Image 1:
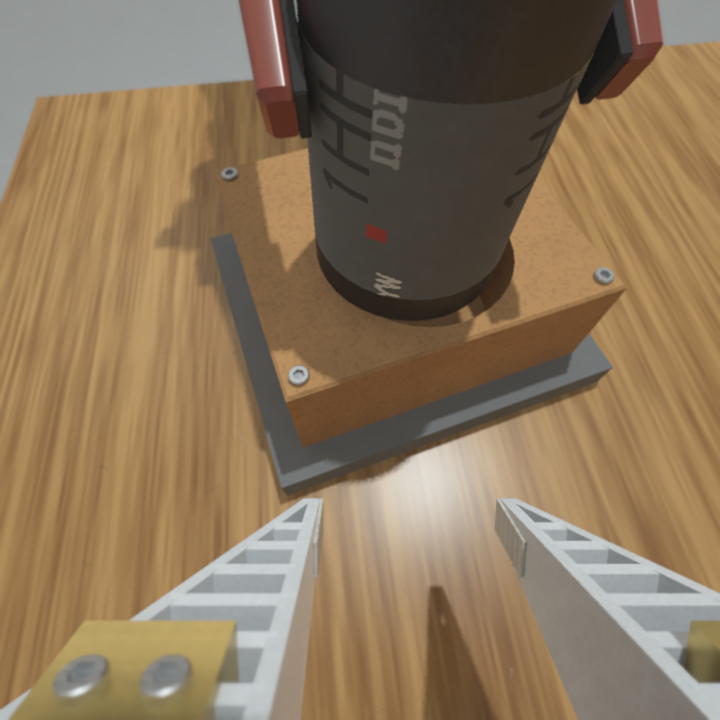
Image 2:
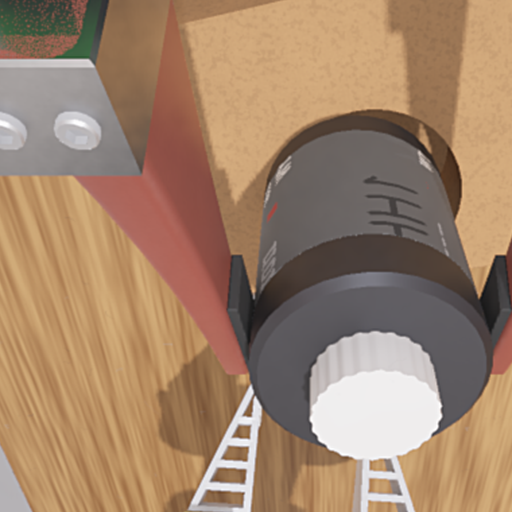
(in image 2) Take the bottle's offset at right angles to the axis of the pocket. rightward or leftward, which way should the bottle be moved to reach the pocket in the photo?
rightward
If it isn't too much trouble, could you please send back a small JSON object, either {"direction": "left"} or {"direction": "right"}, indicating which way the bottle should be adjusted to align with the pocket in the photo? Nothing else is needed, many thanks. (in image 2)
{"direction": "right"}
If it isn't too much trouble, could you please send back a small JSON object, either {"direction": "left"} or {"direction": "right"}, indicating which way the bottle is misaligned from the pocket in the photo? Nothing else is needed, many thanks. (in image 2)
{"direction": "left"}
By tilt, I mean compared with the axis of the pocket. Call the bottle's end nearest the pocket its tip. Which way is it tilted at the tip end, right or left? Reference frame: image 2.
left
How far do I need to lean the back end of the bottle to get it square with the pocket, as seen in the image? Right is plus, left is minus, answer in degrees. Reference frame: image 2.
-2°
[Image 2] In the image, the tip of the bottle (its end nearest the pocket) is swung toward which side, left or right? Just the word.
left
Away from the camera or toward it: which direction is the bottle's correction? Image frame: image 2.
Away from the camera.
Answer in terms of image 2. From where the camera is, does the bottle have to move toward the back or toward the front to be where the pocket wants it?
back
